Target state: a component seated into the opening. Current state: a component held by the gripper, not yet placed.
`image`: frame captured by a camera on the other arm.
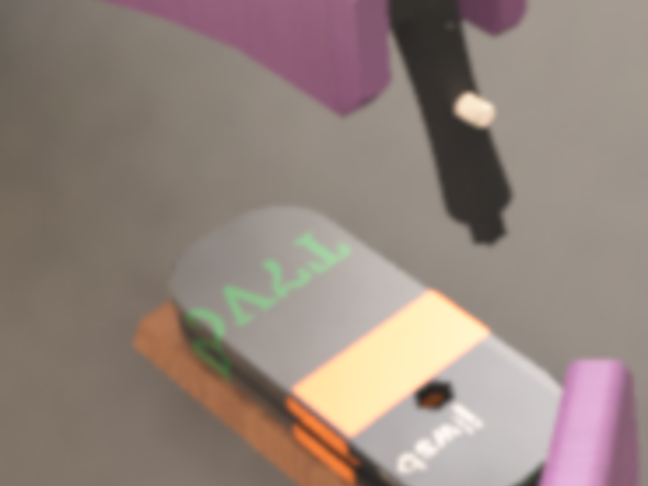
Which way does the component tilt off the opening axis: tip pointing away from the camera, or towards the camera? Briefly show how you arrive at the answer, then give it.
If it were straight, the component would be seen about 47° from end-on
It's seen about 42° from end-on
Its rear end leans 47 - 42 = 5° towards the camera, so its tip points away from the camera
Answer: away
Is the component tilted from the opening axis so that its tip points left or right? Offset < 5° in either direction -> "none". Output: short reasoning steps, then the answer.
Tip at (488,232)
30 mm back along its center line: (432,47)
If it were straight, that would be at (465,27)
The difference has a component of 34.6 px left
At about 9.76 px/mm, that's 34.6 / 9.76 = 3.5 mm
Its rear end leans asin(3.5 / 30) = 7° that way, so its tip points right
Answer: right
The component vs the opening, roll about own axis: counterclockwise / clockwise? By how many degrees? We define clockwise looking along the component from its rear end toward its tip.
Unclear from this view: probably between 7° clockwise and 22° counterclockwise. I'd look again from closer, or from another side.
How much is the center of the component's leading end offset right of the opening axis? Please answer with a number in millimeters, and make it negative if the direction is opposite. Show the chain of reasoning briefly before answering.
Tip at (488,232), opening at (434,395)
Gap along the axis ≈ 25.9 mm
Pushed straight in, it lands at (505,381)
Its miss has a component of 72.5 px right
Scale that way ≈ 8.23 px/mm
Offset = 72.5 / 8.23 = 8.8 mm
Answer: +8.8
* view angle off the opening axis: 42°
